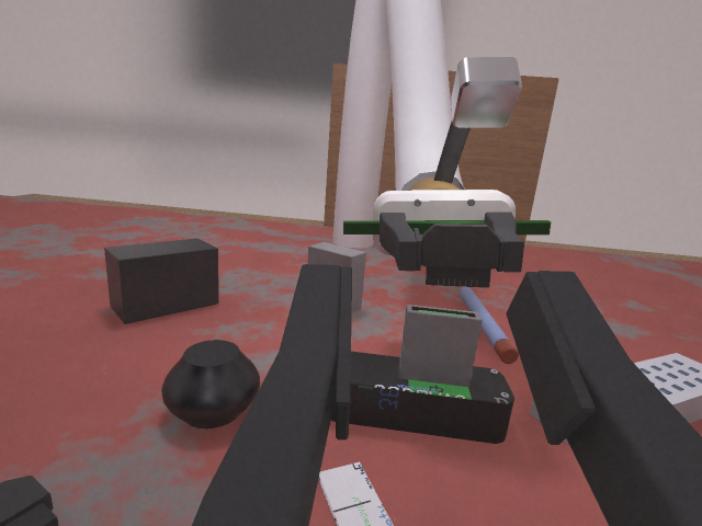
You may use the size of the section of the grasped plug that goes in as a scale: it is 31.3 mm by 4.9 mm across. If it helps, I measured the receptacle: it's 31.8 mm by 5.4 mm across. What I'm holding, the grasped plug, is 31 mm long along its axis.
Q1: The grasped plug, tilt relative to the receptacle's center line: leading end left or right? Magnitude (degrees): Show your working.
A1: Leading end at (456, 284)
30 mm back along its center line: (460, 227)
If it were straight, that would be at (466, 227)
The difference has a component of 5.9 px left
At about 2.12 px/mm, that's 5.9 / 2.12 = 2.8 mm
Its top leans asin(2.8 / 30) = 5° that way, so its leading end points right
So: Right, 5°
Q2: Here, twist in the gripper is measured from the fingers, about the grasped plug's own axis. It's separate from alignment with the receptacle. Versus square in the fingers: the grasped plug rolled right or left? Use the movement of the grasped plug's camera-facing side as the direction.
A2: Left
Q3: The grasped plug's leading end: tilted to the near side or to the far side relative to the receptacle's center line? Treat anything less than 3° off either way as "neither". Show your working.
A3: If it were straight, the grasped plug would be seen about 72° from end-on
It's seen about 70° from end-on
Its top leans 72 - 70 = 2° to the near side, so its leading end points to the far side
So: neither
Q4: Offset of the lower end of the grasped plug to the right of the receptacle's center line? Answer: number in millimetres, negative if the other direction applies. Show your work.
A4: Leading end at (456, 284), receptacle at (443, 311)
Gap along the axis ≈ 13.0 mm
Pushed straight in, it lands at (453, 308)
Its miss has a component of 9.1 px right
Scale that way ≈ 2.02 px/mm
Offset = 9.1 / 2.02 = 4.5 mm
So: +4.5
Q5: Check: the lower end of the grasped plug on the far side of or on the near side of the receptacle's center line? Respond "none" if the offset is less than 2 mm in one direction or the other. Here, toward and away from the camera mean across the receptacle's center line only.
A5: Far side
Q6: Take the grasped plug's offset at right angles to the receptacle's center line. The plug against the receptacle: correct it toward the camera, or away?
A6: toward the camera
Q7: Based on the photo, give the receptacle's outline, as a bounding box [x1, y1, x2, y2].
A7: [411, 306, 476, 317]
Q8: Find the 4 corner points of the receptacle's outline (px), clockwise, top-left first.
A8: (411, 306), (474, 313), (476, 317), (411, 310)
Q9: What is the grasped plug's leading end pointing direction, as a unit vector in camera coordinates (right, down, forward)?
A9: [0.02, 0.96, 0.29]
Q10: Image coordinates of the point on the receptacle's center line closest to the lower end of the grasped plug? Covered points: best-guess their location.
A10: (447, 287)
